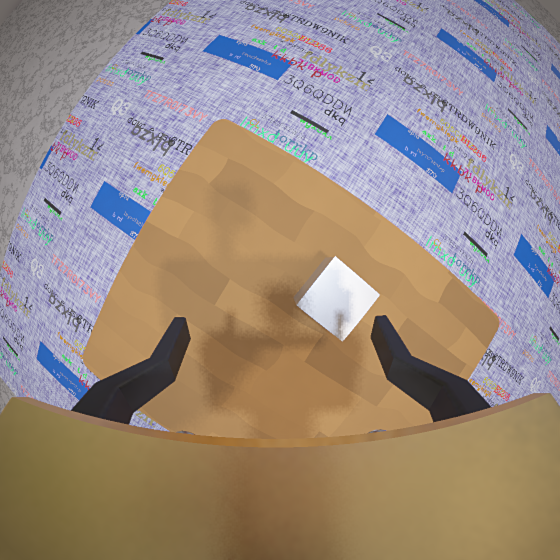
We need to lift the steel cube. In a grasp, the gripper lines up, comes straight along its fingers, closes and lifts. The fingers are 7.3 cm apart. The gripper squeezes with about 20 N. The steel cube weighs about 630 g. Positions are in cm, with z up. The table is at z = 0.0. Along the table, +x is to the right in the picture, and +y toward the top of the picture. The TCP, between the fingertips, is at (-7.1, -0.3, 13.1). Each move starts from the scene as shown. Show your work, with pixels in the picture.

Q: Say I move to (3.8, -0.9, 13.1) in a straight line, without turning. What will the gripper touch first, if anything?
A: Path of the gripper's tip: (280, 330) to (499, 330)
Height above the table: 13.1 cm to 13.1 cm
Nothing is in the way.
Answer: Nothing

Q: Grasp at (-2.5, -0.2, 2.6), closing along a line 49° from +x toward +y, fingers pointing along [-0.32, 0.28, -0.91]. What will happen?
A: Open fingertips: (308, 330) and (369, 259)
Their height above the table: 2.6 cm
Way in: clear.
The fingers overlap it by 2.1 cm from their tips.
Width at the pads: 4.3 cm
Once gripped, the pads press on it head-on.
Weight: about 630 g
Center of mass: (333, 296)
The pads can hold that.
Answer: It's held firmly, and lifts cleanly.

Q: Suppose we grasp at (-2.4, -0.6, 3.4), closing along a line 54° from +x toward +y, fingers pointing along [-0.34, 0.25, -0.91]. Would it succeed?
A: Open fingertips: (313, 341) and (371, 262)
Their height above the table: 3.4 cm
Way in: clear.
The fingers overlap it by 1.3 cm from their tips.
Width at the pads: 4.3 cm
Once gripped, the pads press on it head-on.
Weight: about 630 g
Center of mass: (333, 296)
The pads can hold that.
Answer: Yes
